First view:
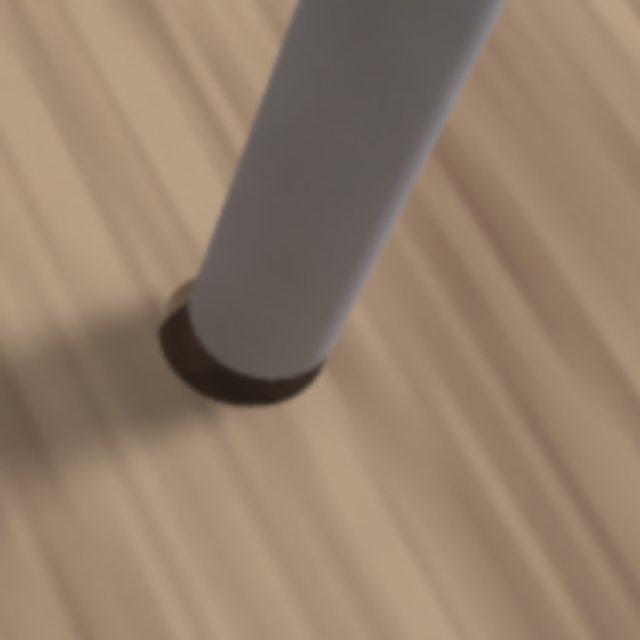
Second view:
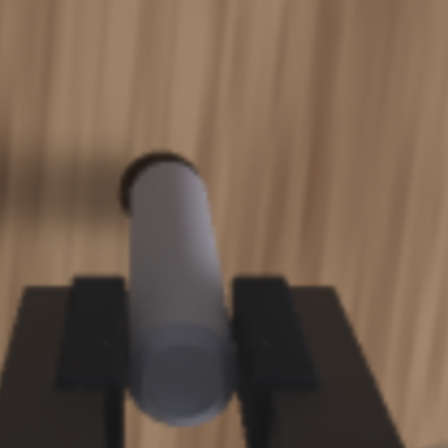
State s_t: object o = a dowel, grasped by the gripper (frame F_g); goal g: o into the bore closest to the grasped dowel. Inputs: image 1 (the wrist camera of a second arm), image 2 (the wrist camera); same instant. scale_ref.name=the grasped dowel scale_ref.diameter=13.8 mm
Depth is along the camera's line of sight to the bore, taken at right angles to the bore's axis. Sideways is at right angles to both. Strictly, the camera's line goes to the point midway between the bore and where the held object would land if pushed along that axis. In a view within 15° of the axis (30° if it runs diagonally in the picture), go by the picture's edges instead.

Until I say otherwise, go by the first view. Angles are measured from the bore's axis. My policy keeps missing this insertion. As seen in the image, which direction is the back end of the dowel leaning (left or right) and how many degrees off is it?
Right, 3 degrees
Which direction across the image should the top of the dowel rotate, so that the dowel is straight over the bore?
Left
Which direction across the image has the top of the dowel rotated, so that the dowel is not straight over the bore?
Right
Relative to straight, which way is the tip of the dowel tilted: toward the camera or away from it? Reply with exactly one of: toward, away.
away
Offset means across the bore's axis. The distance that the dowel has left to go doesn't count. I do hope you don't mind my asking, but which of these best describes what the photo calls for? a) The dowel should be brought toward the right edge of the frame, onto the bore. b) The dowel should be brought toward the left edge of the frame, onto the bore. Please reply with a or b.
b
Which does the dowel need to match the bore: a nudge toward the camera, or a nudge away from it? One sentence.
It needs a nudge toward the camera.
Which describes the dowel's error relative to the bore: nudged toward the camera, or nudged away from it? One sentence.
It's nudged away from the camera.
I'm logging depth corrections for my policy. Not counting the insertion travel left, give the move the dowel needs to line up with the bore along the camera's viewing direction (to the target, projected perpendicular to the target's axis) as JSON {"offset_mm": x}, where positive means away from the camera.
{"offset_mm": -0.7}
